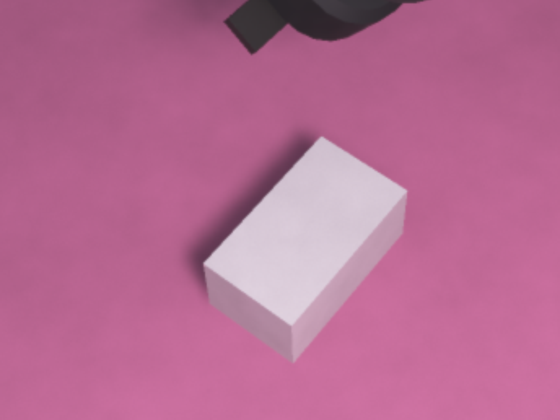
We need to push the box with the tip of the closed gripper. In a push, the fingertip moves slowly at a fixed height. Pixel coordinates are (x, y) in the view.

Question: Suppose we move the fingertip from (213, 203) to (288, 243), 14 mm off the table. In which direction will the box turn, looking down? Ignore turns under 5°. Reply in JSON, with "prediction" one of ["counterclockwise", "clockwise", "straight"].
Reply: {"prediction": "straight"}

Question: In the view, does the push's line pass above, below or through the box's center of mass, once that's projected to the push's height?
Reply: Through it

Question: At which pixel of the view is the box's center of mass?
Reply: (307, 247)

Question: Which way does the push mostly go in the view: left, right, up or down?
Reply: right
